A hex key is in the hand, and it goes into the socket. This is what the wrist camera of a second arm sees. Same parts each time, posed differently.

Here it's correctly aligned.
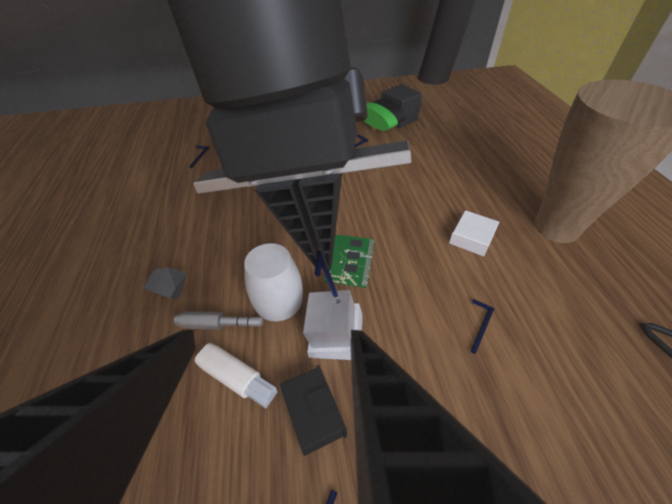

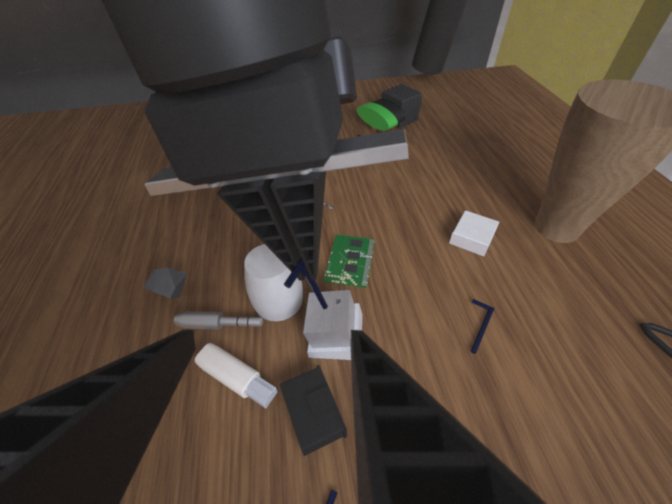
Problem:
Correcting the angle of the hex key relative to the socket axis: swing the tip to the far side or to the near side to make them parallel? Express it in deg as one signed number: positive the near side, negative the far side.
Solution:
0
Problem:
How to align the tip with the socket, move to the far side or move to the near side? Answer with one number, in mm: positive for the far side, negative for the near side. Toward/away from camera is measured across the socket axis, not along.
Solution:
18.4
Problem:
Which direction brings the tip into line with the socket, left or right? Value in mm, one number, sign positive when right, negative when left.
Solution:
8.3
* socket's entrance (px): (337, 301)
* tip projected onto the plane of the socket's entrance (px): (334, 329)

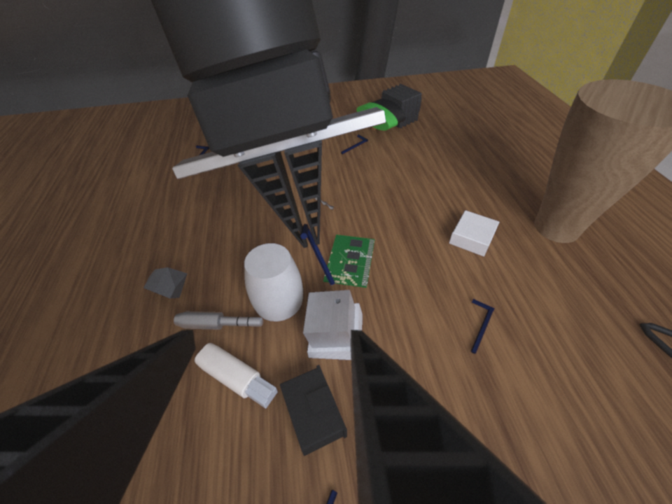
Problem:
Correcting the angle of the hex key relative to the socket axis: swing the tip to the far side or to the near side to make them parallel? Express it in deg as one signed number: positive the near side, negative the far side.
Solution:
-24
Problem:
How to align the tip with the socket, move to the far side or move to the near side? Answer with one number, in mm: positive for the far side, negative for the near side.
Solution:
-0.9
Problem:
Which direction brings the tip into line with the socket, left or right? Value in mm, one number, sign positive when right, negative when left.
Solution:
-0.9
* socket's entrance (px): (337, 301)
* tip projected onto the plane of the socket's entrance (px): (338, 299)

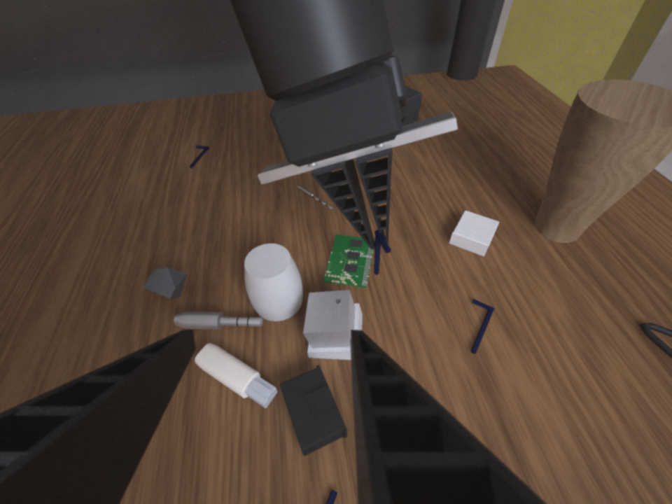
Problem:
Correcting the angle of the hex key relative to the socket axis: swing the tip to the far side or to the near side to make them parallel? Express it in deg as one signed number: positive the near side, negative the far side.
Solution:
5
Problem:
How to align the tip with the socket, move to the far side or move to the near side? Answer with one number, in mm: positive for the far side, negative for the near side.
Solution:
-13.0
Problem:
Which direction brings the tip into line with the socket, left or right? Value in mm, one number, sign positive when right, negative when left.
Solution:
-29.3
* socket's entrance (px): (337, 301)
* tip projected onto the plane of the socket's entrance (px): (376, 273)

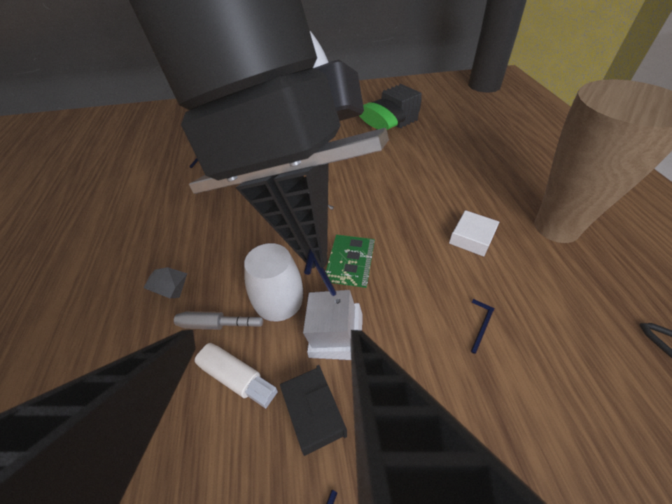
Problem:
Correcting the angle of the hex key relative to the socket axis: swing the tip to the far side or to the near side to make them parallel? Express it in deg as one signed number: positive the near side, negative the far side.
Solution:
-2
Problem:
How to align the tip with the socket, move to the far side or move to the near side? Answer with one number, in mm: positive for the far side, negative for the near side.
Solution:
1.7
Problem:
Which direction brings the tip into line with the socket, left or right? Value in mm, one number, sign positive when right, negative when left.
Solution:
0.6
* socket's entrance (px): (337, 301)
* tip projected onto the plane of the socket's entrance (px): (337, 303)

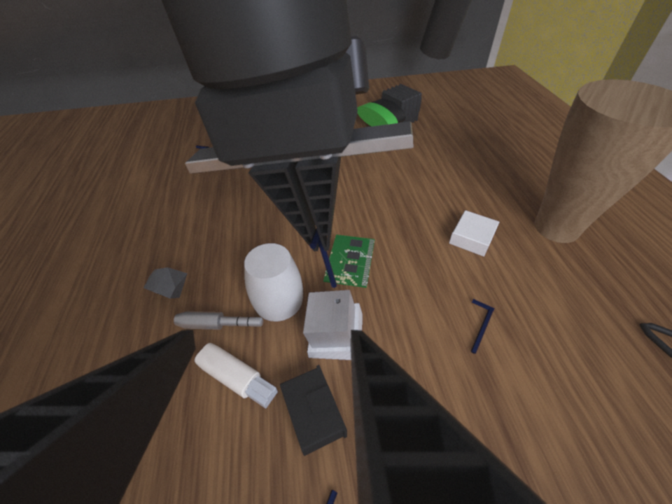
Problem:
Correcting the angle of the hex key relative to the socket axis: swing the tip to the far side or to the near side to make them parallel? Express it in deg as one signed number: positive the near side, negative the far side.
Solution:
-13
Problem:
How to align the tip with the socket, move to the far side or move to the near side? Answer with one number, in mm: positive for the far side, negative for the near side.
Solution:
0.4
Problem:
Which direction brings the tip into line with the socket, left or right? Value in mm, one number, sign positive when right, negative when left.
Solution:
-1.3
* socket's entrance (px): (337, 301)
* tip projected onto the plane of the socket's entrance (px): (339, 300)
